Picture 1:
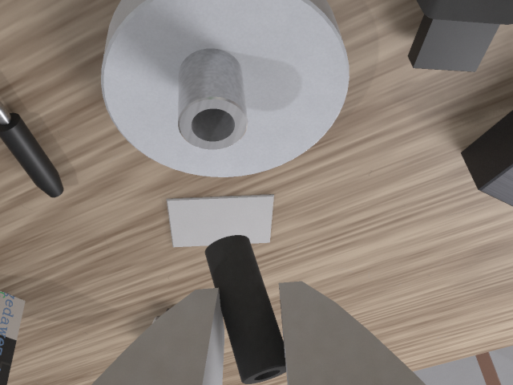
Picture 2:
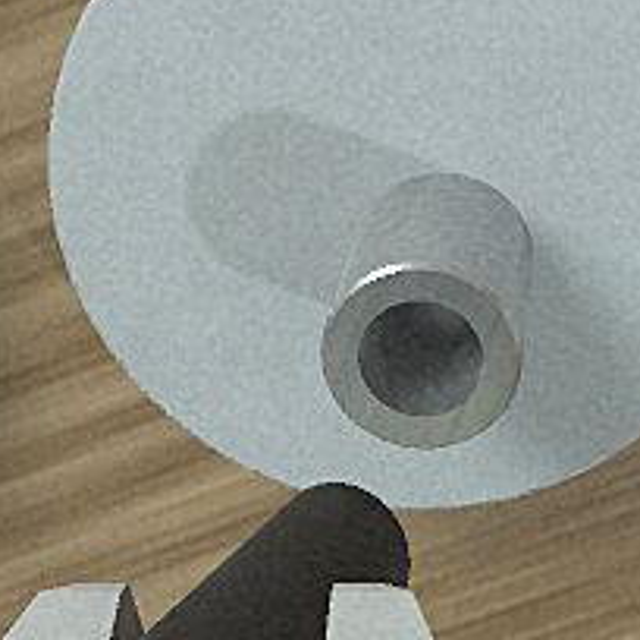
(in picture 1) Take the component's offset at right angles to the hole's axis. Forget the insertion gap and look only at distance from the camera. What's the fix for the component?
Move it toward the camera.
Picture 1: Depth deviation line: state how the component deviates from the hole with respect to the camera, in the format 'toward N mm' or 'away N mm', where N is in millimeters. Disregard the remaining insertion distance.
away 3.6 mm
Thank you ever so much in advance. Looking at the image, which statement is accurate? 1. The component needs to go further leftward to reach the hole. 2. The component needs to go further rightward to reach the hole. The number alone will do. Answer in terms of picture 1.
1
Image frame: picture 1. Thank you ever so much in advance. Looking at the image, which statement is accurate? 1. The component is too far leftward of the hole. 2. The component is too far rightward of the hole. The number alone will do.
2
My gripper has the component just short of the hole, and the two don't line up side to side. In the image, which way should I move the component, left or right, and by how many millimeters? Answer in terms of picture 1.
Left, 1.6 mm
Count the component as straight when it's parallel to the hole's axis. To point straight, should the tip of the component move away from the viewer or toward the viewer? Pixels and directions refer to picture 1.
away
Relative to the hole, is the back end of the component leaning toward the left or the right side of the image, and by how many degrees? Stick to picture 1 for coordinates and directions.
Toward the right side, 13 degrees
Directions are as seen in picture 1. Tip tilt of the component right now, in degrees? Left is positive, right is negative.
+13°
